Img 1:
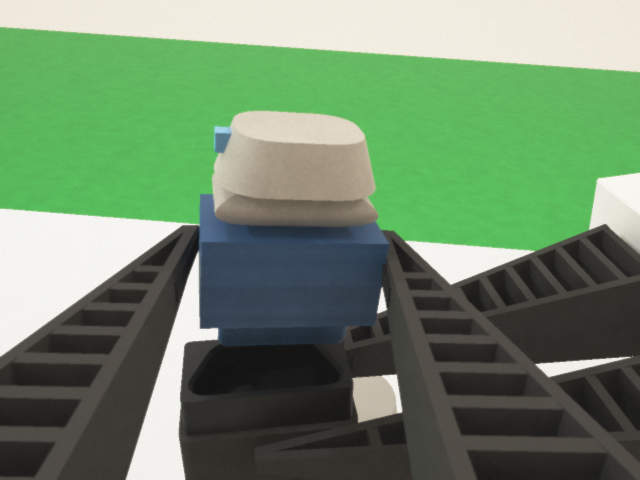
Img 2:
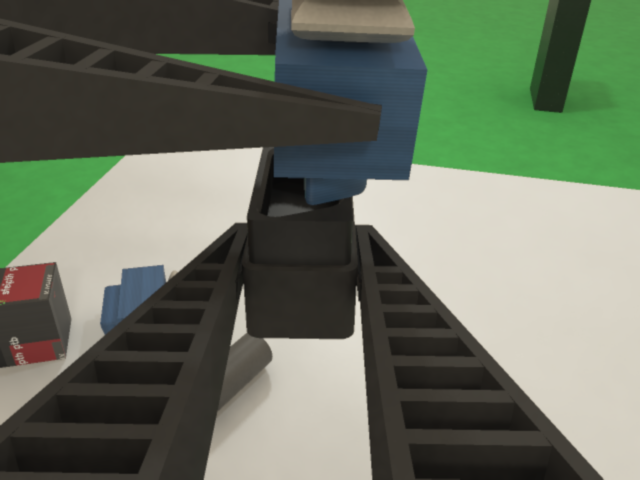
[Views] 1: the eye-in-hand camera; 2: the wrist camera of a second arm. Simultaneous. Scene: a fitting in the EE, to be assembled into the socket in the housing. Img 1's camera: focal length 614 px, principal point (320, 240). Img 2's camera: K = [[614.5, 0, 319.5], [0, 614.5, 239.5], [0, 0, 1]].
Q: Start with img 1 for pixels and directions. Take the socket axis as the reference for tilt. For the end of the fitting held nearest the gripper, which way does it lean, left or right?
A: right
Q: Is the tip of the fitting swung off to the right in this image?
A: No.
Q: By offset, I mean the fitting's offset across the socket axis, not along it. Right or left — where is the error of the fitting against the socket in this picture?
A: Right
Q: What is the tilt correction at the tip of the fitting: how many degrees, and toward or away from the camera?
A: 3° away from the camera
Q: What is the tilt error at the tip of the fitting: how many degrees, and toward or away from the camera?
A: 3° toward the camera
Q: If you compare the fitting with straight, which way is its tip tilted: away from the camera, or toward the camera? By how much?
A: Toward the camera, 3 degrees
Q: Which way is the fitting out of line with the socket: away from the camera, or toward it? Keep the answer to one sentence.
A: It is out of line away from the camera.
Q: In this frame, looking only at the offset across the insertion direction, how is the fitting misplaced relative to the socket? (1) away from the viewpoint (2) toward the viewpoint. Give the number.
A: 1
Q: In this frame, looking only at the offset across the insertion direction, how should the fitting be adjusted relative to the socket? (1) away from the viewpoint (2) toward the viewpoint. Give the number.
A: 2
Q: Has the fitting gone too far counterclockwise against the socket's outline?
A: Yes
